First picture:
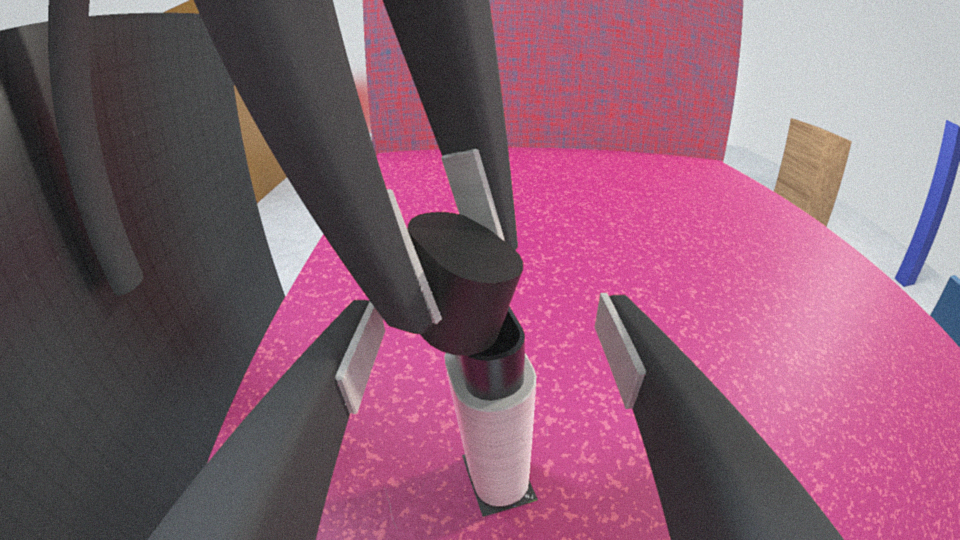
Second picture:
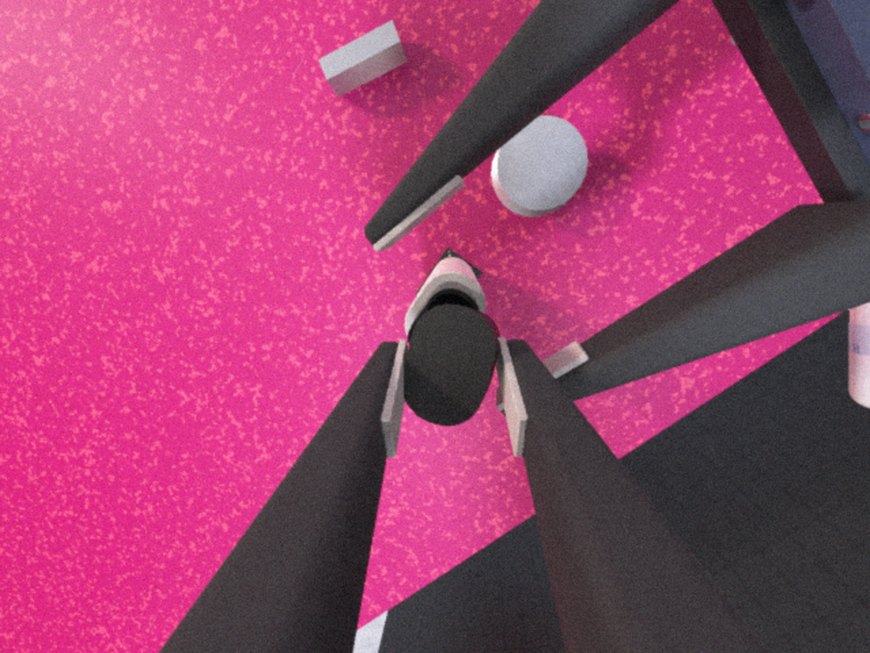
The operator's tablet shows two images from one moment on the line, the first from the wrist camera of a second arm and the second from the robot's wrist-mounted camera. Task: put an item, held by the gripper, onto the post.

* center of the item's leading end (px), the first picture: x=446, y=313
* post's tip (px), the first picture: x=485, y=324
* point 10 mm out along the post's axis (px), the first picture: x=482, y=298
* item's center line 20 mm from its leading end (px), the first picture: x=460, y=258
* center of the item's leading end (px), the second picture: x=462, y=356
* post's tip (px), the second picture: x=443, y=327
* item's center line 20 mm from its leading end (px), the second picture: x=450, y=362
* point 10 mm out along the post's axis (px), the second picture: x=442, y=335
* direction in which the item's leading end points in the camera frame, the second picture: [0.23, 0.02, 0.97]
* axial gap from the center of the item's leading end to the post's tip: 5 mm
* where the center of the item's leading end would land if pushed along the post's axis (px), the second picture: x=461, y=351
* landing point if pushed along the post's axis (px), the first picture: x=448, y=325

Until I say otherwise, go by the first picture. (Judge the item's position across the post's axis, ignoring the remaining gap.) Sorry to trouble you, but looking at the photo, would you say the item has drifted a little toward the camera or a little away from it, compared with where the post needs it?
away

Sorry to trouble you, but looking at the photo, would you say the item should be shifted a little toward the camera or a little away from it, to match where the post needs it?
toward

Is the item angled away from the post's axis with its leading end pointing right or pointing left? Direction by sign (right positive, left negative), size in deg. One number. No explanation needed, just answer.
-18

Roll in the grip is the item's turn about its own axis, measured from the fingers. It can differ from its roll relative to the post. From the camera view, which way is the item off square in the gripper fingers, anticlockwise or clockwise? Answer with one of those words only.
clockwise

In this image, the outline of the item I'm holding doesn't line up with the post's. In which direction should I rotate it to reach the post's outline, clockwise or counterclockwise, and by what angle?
Clockwise, 22°.

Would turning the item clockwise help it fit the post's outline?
Yes.
